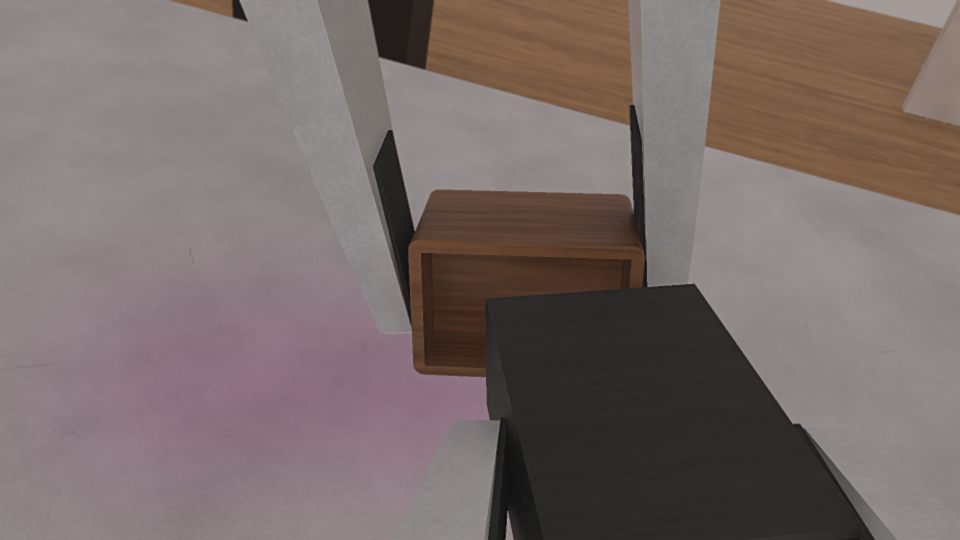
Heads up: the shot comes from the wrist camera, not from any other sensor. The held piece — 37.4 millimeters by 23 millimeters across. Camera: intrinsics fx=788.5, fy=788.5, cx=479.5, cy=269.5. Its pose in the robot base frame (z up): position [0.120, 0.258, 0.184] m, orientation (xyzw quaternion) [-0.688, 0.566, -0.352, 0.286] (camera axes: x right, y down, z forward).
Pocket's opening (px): [523, 315]
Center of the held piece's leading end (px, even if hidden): [586, 342]
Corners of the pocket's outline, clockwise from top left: [420, 252], [631, 259], [621, 374], [424, 365]
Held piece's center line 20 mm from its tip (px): [616, 413]
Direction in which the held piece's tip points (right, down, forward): [-0.12, -0.49, 0.86]
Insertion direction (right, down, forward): [0.08, -0.43, 0.90]
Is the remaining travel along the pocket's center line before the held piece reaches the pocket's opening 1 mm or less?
No
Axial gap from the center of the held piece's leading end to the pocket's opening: 8.8 mm
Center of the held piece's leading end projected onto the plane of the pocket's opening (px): [584, 319]
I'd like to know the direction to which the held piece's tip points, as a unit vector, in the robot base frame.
[0.97, 0.21, -0.14]
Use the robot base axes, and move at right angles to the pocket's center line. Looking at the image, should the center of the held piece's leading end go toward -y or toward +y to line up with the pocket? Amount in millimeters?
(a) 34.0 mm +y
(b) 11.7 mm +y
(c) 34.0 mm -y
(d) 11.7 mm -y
b
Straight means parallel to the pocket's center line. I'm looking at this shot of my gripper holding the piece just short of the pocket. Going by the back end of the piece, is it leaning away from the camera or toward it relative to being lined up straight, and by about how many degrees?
Away from the camera, 4.9°
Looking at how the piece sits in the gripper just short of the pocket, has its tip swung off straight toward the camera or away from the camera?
Its tip has swung 4.9° toward the camera.
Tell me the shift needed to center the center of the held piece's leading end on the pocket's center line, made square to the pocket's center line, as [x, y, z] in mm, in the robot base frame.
[-0.3, 11.7, -1.7]
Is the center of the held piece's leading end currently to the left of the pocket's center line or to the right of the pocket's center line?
Right
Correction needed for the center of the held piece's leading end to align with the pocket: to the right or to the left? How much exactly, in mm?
11.8 mm left
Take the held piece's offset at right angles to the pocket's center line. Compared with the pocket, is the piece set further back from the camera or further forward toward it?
Further back
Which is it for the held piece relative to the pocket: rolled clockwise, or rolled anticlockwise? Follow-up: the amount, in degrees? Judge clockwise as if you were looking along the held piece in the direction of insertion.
0.6° anticlockwise
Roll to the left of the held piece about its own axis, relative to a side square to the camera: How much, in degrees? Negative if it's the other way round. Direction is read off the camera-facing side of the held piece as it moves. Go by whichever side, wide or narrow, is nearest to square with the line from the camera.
-21.5
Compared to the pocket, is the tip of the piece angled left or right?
Left.
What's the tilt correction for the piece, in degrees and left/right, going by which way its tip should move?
11.3° right
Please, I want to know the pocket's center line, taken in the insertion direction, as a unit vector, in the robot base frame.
[0.98, 0.00, -0.18]
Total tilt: 12.3°
